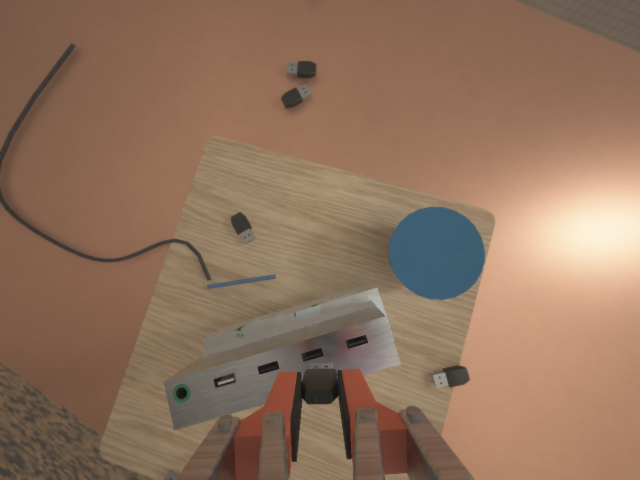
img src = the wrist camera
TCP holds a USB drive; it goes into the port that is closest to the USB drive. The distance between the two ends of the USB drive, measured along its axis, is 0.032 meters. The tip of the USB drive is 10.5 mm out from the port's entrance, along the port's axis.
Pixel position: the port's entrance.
[312, 354]

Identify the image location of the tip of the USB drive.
[321, 367]

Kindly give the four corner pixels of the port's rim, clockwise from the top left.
[300, 353], [321, 347], [323, 356], [303, 362]

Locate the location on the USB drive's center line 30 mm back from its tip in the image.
[319, 394]

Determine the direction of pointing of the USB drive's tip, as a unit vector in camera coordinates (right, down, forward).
[0.04, 0.10, 0.99]

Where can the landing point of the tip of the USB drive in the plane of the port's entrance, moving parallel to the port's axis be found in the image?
[322, 360]

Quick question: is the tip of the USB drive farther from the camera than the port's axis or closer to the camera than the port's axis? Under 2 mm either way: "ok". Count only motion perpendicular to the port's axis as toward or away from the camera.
ok

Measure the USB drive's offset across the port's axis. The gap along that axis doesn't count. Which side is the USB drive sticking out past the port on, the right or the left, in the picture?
right

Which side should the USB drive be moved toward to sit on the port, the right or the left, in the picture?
left

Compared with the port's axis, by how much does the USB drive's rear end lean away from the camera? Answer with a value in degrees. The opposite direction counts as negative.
-1

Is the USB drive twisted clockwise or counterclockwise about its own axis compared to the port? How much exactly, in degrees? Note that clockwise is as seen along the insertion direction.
Clockwise, 15°

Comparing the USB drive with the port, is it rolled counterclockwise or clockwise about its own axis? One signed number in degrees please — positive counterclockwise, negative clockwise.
-15
